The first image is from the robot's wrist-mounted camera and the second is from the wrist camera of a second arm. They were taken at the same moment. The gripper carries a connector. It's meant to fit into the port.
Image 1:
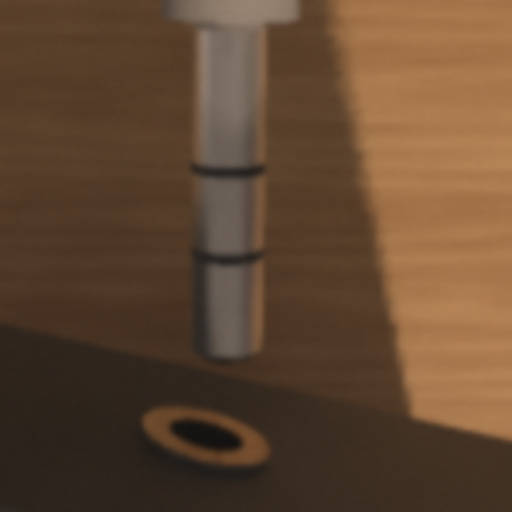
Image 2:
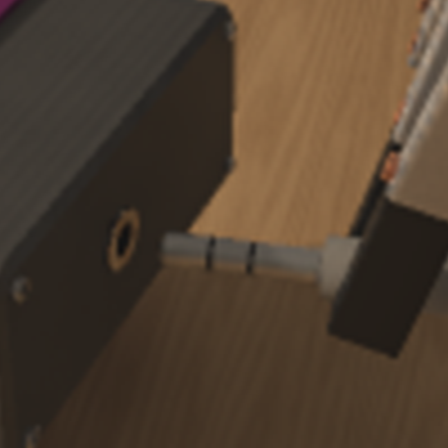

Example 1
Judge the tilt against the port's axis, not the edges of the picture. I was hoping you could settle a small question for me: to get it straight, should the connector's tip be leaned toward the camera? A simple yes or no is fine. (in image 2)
No
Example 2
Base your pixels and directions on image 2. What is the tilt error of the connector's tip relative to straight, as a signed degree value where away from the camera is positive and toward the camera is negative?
-9°
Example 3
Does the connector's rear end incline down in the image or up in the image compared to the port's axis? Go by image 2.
up
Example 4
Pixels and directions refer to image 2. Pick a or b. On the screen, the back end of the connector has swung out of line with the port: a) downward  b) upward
b
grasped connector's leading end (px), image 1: (225, 356)
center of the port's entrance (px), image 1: (206, 435)
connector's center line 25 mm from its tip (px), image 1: (229, 75)
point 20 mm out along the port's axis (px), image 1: (257, 220)
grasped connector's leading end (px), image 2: (161, 247)
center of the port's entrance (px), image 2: (123, 239)
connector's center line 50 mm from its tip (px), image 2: (435, 281)
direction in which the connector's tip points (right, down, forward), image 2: [-0.98, -0.10, 0.14]
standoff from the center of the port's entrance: 7.6 mm
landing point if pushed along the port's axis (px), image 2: (123, 236)
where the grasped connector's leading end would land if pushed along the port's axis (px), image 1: (206, 438)
